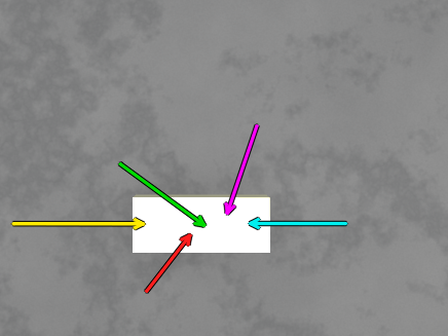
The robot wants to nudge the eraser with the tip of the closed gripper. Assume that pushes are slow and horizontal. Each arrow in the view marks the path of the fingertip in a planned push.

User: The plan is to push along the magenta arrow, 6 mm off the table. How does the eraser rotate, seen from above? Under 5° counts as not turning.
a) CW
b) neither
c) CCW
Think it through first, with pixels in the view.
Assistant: The push goes from (256, 125) to (227, 212).
In the view, it goes mostly down.
The center of mass is at (201, 222).
The push's line passes right of the center of mass.
Pushing down, right of the center of mass, turns it clockwise.
Answer: a
